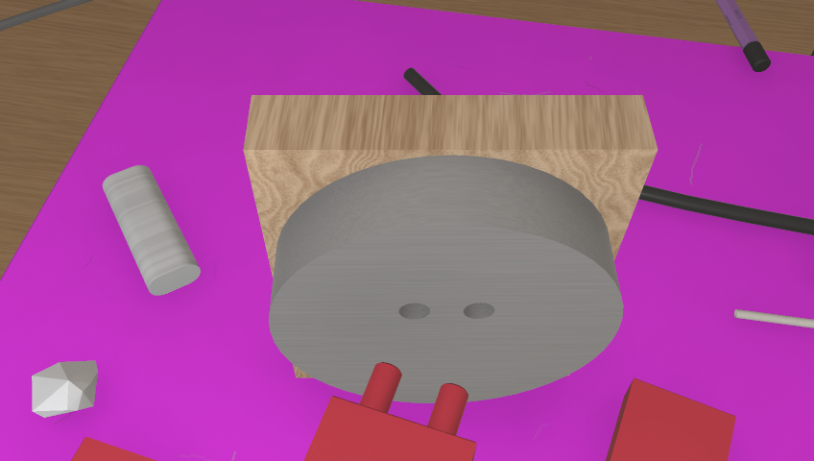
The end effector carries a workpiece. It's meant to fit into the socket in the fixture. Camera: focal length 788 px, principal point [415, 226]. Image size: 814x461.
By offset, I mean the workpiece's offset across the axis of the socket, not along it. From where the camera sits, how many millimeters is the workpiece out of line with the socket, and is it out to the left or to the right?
7.1 mm, to the left

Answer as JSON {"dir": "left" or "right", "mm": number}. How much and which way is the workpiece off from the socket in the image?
{"dir": "left", "mm": 7.1}

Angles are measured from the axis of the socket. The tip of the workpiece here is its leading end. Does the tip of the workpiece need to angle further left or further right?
Further left

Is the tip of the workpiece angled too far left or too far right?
Too far right

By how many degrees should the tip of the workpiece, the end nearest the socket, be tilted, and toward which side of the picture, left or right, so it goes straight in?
19.6° to the left

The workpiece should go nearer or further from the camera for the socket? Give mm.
Further, 3.0 mm.

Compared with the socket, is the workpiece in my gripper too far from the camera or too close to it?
It's too close to the camera.

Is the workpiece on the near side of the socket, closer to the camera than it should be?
Yes
